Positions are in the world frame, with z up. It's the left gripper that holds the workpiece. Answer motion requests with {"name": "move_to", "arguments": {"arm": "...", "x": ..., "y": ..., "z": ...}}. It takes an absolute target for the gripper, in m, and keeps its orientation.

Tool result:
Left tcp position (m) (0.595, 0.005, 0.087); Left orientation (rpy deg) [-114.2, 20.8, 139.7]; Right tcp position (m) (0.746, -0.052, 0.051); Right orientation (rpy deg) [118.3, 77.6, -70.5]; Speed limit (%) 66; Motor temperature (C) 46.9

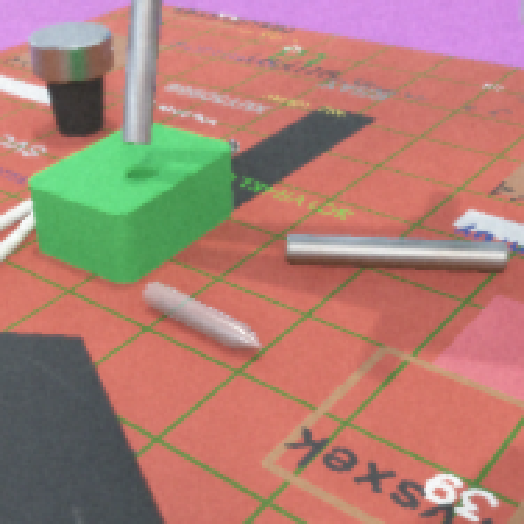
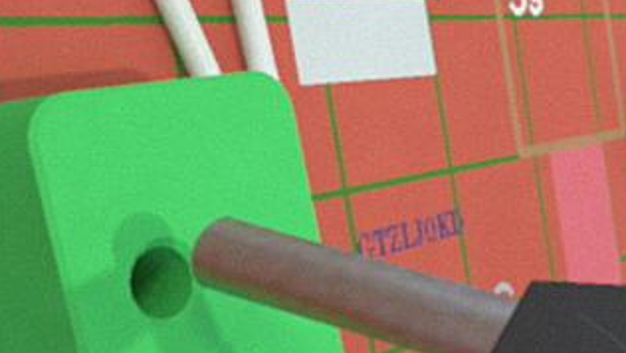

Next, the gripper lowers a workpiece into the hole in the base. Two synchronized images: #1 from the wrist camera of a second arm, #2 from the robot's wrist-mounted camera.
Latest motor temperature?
46.9 C
